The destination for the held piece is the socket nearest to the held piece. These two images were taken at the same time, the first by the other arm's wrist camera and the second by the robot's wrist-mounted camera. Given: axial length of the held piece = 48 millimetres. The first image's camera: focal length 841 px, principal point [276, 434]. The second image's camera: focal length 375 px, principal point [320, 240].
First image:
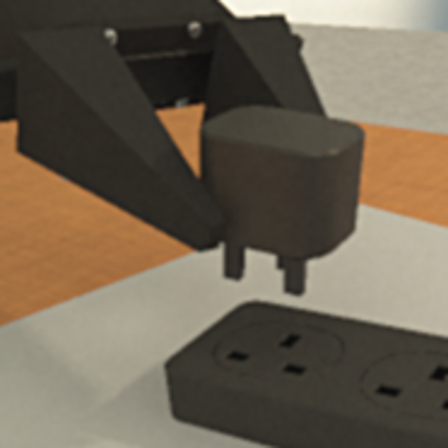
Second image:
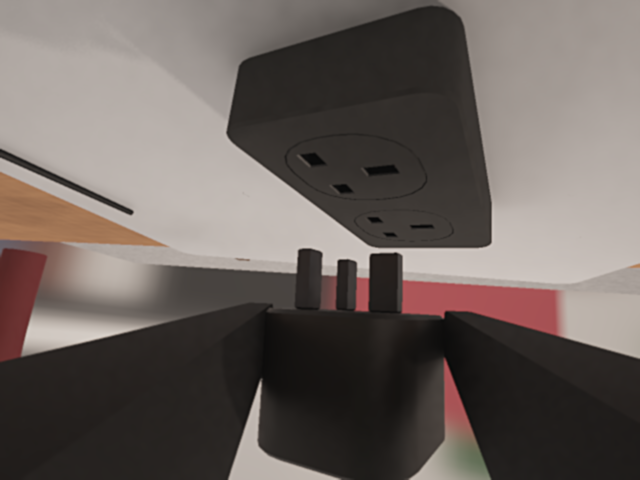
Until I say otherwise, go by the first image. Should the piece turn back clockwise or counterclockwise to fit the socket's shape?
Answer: clockwise
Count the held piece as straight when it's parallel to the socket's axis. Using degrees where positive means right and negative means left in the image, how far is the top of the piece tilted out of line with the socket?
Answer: 6°
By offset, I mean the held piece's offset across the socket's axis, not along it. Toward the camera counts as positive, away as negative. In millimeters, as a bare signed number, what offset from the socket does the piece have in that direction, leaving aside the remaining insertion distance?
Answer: -5
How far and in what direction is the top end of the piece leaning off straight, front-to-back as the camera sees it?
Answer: 2° toward the camera
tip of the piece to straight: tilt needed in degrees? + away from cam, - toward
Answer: -2°
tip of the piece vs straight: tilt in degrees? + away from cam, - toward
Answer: +2°
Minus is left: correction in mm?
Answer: -1 mm
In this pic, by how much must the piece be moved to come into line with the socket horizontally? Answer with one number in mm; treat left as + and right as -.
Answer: +1 mm
